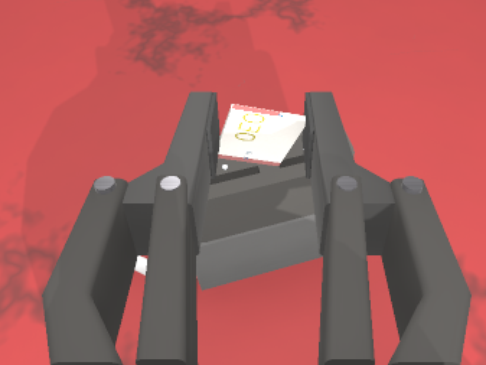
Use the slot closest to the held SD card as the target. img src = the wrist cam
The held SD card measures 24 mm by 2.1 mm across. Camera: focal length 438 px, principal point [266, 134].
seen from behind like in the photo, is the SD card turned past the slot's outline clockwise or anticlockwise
clockwise

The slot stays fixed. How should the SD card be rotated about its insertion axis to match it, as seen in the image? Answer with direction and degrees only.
counterclockwise 16 degrees

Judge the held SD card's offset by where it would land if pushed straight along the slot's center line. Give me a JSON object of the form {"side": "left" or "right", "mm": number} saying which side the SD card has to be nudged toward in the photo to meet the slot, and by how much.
{"side": "left", "mm": 8}

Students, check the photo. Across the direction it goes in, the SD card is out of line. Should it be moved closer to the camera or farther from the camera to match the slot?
Farther

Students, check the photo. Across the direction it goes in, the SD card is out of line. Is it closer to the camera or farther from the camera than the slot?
Closer

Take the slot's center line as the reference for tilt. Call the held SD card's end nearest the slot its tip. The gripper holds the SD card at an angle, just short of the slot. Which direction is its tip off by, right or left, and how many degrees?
Left, 14 degrees

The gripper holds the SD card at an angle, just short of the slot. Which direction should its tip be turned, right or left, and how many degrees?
Right, 14 degrees

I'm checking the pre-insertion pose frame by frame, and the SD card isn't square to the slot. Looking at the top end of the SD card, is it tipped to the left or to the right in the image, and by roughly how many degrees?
To the right, about 14°

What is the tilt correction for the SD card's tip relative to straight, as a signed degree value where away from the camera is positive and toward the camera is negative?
-8°

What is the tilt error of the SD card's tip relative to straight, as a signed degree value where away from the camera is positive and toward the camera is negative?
+8°

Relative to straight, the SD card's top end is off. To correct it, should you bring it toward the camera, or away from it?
away
